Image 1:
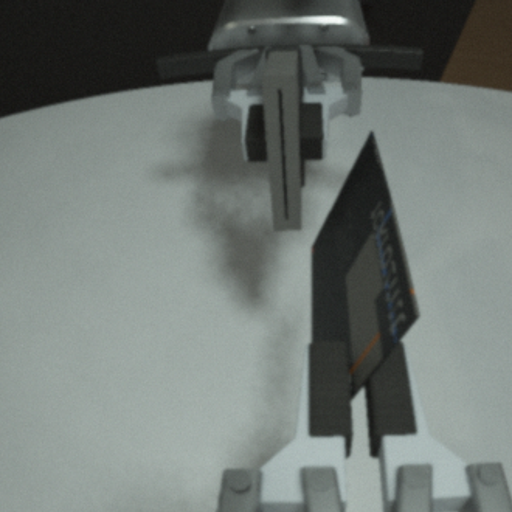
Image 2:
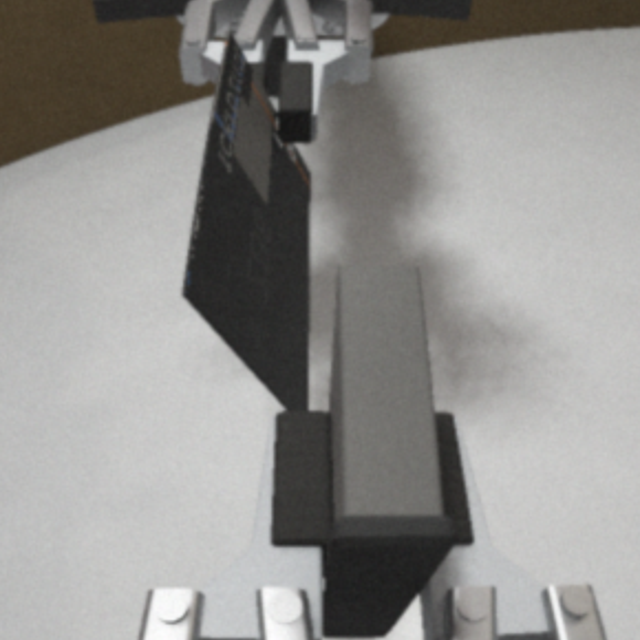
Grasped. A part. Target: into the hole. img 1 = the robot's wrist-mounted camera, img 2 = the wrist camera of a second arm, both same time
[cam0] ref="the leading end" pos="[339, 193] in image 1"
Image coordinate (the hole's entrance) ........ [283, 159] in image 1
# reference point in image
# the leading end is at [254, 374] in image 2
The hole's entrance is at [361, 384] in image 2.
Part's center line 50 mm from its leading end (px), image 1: [348, 286]
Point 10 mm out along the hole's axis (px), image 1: [282, 172]
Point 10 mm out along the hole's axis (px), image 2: [359, 337]
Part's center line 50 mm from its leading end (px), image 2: [265, 194]
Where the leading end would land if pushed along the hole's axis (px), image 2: [253, 411]
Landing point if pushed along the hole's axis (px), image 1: [338, 182]
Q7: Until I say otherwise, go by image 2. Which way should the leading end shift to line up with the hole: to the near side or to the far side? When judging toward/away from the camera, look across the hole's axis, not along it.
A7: Near side
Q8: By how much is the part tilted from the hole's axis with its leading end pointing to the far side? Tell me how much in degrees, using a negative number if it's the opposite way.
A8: 0
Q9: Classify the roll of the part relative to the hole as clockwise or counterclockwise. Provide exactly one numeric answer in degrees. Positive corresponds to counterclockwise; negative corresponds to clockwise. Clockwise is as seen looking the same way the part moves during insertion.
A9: -22
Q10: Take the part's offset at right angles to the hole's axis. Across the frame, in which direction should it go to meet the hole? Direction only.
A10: right
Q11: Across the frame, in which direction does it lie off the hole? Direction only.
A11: left
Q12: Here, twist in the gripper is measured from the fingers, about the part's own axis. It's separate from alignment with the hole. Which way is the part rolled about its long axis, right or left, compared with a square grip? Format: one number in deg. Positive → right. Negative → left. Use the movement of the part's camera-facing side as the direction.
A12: -22
